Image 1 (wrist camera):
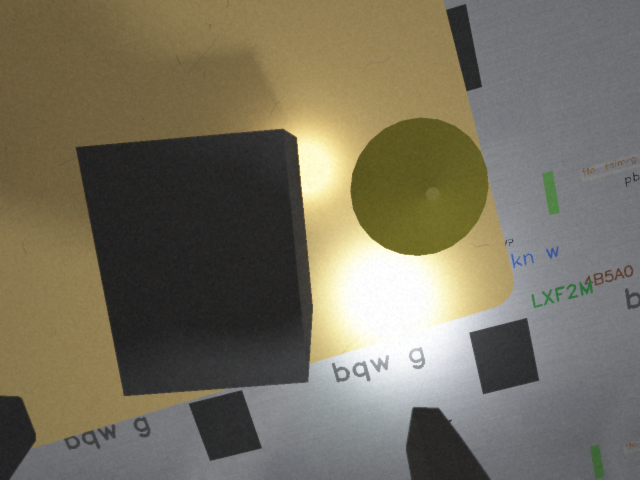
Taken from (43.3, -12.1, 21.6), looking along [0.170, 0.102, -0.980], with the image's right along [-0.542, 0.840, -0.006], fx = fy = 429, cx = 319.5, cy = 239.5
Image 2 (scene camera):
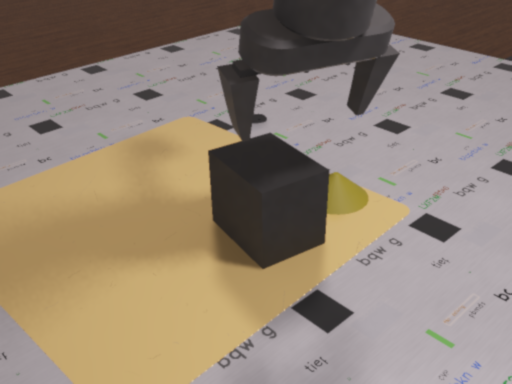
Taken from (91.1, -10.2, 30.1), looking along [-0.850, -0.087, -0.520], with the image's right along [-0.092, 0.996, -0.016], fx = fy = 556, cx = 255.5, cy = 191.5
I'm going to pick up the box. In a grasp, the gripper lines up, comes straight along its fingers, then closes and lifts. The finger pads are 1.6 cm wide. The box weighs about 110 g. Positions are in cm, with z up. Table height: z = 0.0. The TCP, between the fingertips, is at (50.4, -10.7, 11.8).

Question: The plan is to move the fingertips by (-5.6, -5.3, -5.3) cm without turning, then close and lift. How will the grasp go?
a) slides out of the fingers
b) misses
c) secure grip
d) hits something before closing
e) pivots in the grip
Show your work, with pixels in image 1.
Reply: Open fingertips: (62, 125) and (346, 132)
Their height above the table: 6.6 cm
Way in: clear.
The fingers overlap it by 1.3 cm from their tips.
Width at the pads: 6.7 cm
Once gripped, the pads press on it head-on.
Weight: about 110 g
Center of mass: (223, 247)
The pads can hold that.
Answer: c
